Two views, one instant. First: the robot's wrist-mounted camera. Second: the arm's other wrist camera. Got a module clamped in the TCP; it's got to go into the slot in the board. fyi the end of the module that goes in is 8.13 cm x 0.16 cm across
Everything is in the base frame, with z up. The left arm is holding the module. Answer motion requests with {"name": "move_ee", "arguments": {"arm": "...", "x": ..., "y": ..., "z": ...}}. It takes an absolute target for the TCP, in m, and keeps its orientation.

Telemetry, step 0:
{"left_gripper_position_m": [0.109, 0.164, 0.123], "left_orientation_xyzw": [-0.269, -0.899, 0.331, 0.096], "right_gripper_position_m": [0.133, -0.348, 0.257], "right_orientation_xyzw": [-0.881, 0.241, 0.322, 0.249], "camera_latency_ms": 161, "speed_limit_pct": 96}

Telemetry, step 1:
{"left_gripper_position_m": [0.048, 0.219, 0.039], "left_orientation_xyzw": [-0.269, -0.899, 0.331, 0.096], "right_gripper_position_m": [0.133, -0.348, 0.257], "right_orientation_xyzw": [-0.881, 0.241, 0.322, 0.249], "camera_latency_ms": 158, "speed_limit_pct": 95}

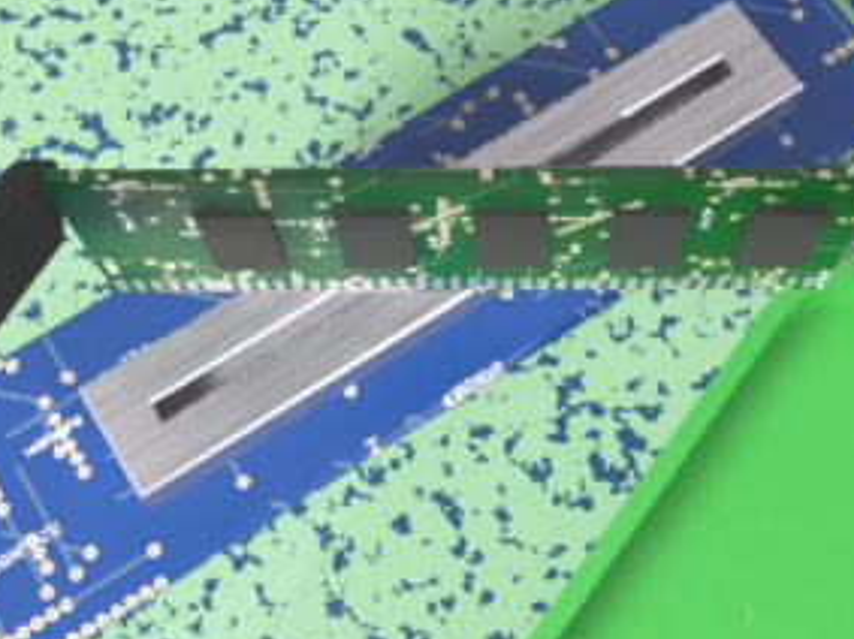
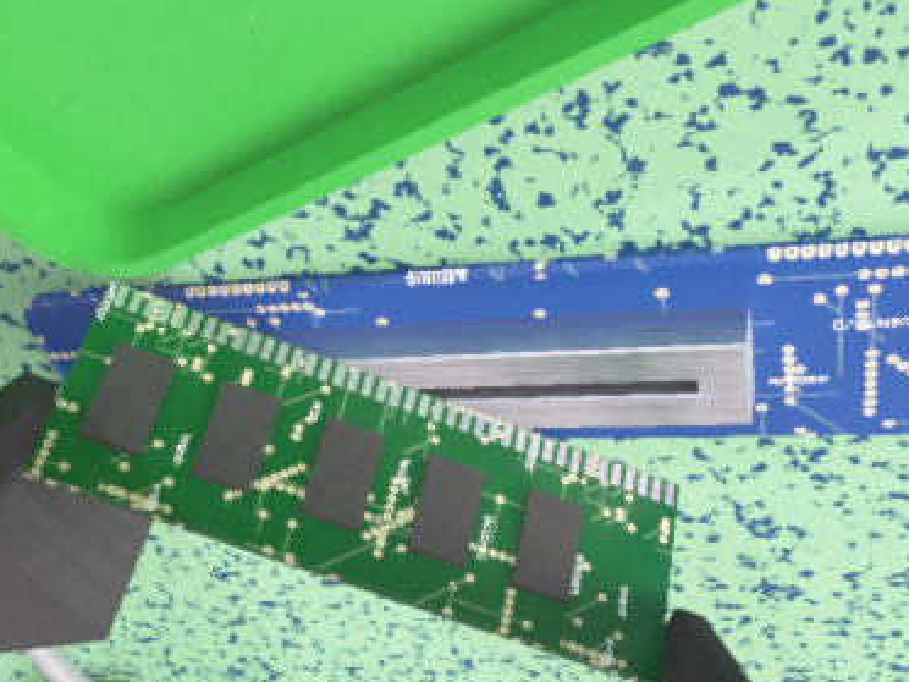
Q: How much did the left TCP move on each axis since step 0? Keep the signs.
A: [-0.061, 0.055, -0.084]
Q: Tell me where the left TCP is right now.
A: [0.048, 0.219, 0.039]
